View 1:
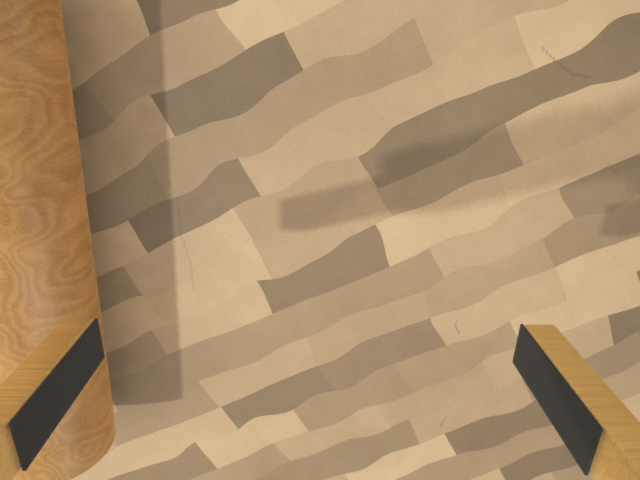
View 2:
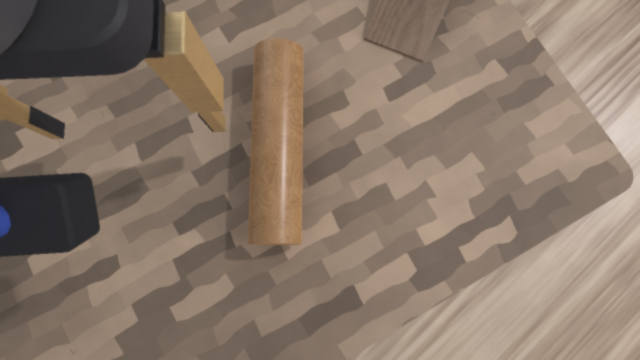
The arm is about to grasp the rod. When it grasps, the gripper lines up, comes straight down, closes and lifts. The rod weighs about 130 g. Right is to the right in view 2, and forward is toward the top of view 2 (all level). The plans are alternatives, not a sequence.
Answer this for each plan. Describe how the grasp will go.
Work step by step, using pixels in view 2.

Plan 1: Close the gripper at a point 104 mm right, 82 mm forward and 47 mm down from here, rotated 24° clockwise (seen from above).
Open fingertips: [234, 32] and [348, 74]
Their height above the table: 12 mm
Way in: clear.
The fingers overlap it by 29 mm from their tips.
They meet a corner or a slope.
That's too steep for friction to hold.
Answer: It slips out as the fingers close.

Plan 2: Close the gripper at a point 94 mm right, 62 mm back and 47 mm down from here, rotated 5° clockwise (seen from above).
Open fingertips: [210, 216] and [342, 223]
Their height above the table: 12 mm
Way in: clear.
The fingers overlap it by 29 mm from their tips.
Width at the pads: 41 mm
Once gripped, the pads press on it head-on.
Weight: about 130 g
Center of mass: [277, 143], 61 mm horizontally from the middle of where it's gripped
The pads can hold that.
Answer: It's held firmly, and lifts cleanly.

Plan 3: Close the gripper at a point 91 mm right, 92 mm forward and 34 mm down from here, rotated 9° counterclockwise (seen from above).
Open fingertips: [211, 45] and [335, 22]
Their height above the table: 25 mm
Way in: clear.
Between the pads: nothing. They close 4 mm to the side of it.
Answer: The fingers miss it, and close on air.
